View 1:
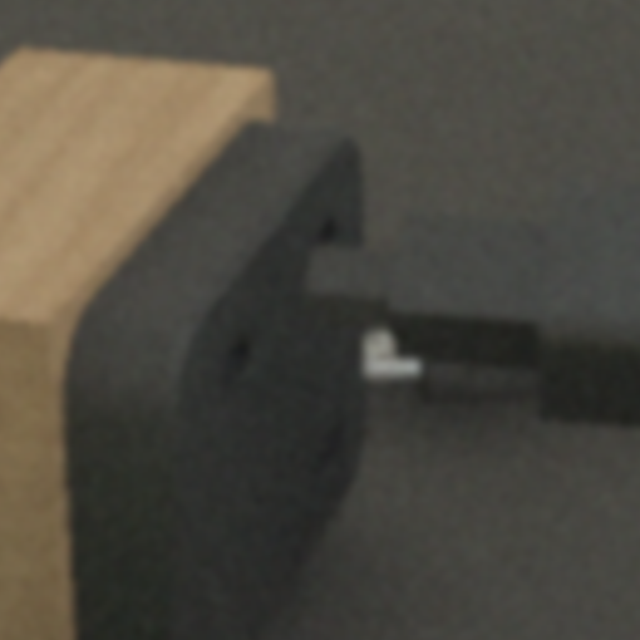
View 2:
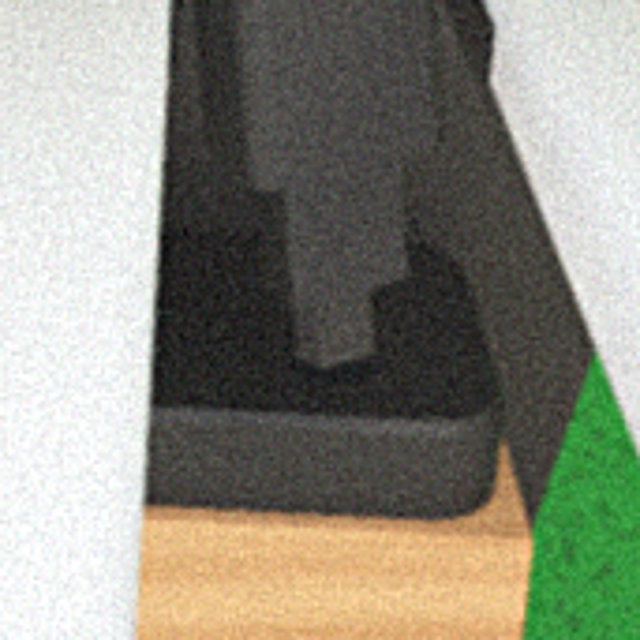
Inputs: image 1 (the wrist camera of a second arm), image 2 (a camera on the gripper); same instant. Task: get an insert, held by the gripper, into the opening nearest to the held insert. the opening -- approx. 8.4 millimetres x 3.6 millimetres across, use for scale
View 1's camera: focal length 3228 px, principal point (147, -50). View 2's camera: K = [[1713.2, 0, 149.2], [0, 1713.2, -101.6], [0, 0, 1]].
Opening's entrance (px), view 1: (236, 360)
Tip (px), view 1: (310, 278)
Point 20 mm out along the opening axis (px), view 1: (465, 387)
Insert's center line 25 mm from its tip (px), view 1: (611, 301)
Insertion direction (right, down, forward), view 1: [-0.94, -0.07, 0.33]
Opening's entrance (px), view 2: (335, 372)
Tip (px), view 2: (341, 354)
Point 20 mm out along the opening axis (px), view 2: (351, 178)
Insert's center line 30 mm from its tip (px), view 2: (316, 34)
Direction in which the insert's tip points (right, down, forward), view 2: [0.10, 0.97, 0.24]
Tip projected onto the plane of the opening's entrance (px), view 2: (336, 420)
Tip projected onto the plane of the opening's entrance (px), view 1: (234, 270)
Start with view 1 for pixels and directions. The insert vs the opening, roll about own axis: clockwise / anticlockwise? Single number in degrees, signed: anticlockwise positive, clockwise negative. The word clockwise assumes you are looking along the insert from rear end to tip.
23.8
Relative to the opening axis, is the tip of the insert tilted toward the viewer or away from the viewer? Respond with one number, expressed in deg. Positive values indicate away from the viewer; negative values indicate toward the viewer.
-8.1
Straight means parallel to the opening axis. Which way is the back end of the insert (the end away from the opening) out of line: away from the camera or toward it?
Away from the camera
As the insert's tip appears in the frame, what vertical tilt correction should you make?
Tip tilted up
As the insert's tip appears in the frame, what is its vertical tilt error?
Tip tilted down
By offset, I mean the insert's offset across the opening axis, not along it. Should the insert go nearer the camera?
No
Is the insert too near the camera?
Yes
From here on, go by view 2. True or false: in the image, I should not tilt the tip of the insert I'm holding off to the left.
False
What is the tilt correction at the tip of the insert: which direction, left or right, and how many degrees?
Left, 8.2°
